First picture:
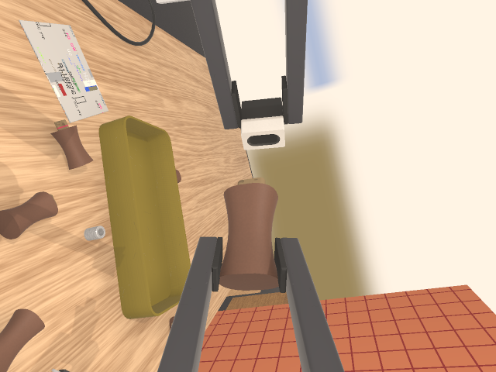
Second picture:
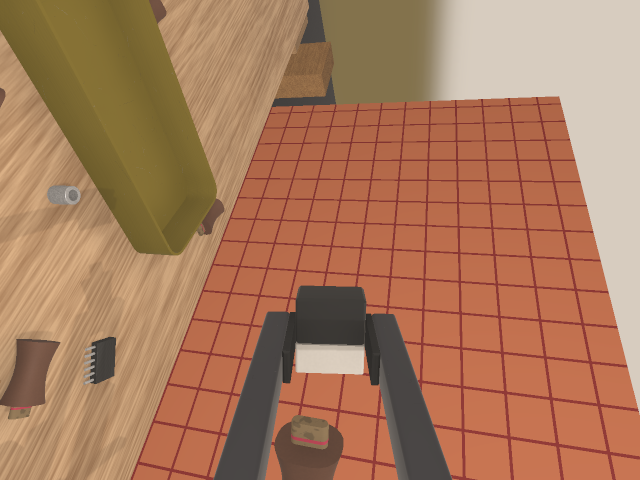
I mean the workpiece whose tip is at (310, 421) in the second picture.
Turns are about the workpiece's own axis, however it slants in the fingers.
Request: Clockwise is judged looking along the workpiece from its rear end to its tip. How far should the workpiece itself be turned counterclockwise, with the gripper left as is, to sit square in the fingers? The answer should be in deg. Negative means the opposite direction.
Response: -18.1
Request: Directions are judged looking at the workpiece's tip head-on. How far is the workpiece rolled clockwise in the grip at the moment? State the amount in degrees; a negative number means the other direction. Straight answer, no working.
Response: 18.1
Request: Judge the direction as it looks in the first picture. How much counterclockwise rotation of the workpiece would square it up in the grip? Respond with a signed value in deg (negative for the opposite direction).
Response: -18.1
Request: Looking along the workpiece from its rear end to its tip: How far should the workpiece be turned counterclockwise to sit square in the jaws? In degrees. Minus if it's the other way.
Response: -18.1
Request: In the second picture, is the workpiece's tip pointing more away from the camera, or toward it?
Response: Toward
